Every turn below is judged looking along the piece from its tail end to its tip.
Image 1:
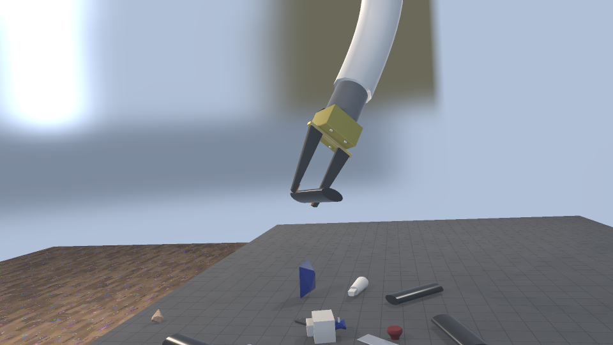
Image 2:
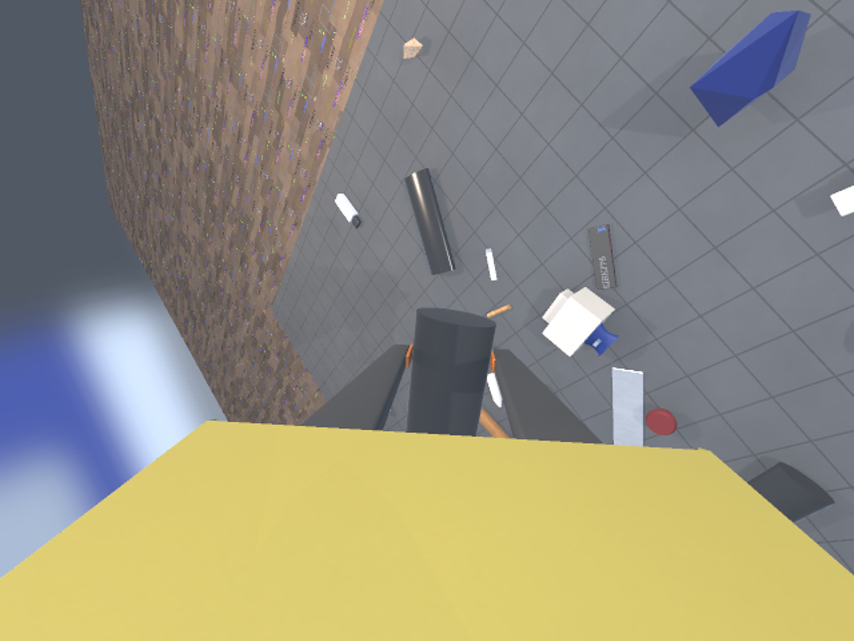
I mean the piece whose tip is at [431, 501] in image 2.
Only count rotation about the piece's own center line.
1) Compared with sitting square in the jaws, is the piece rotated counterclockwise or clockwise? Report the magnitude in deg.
Clockwise, 10.8 deg
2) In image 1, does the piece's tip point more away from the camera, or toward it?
Toward
